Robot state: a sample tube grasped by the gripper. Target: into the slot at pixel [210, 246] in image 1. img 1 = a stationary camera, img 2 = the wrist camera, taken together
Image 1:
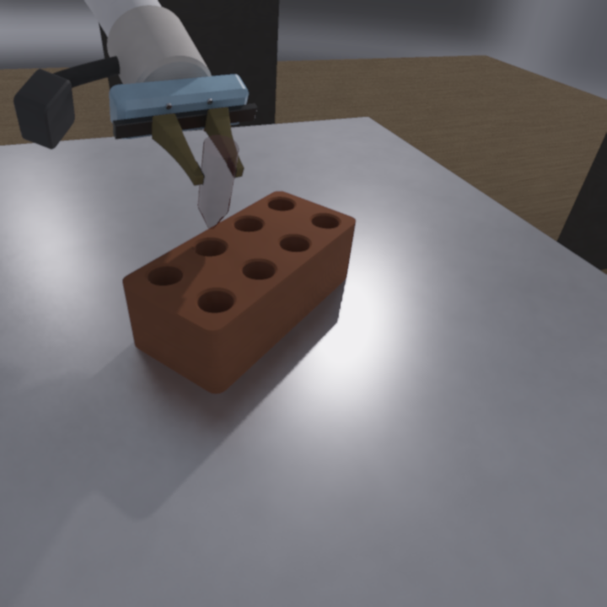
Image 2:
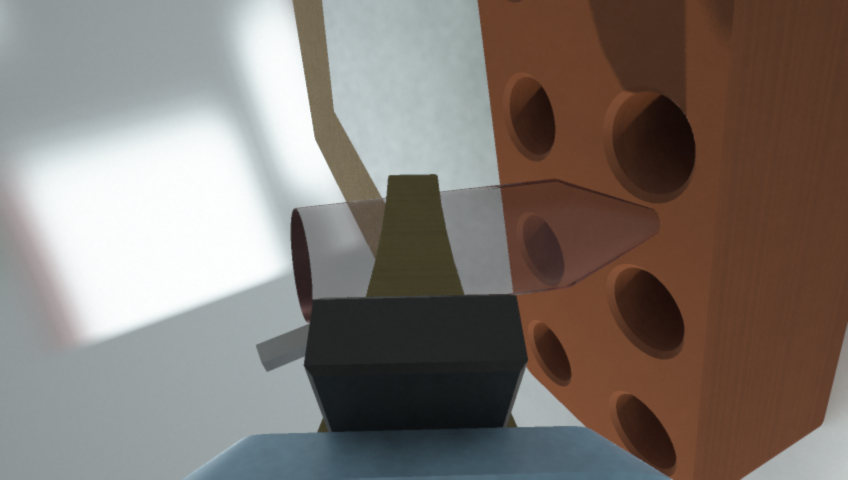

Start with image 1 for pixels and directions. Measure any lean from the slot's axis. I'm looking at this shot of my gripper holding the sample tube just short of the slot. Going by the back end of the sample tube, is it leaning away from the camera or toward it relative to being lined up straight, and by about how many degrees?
Toward the camera, 16°

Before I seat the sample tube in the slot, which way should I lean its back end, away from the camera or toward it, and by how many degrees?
Away from the camera, by 16 degrees.

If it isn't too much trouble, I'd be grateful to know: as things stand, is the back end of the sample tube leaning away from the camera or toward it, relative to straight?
Toward

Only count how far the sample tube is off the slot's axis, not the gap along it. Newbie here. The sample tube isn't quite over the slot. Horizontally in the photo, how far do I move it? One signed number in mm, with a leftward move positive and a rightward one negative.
+1.4 mm

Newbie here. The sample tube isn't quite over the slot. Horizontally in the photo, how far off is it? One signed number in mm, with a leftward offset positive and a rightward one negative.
-1.4 mm

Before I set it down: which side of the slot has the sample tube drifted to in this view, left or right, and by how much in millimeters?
Right, 1.4 millimeters

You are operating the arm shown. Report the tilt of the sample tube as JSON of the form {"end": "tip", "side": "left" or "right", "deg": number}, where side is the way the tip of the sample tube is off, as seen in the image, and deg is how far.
{"end": "tip", "side": "left", "deg": 7}

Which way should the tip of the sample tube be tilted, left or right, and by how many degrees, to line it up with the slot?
Right, 7 degrees

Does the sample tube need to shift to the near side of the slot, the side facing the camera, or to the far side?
near

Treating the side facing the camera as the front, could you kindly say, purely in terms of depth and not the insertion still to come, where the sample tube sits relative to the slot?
Behind it
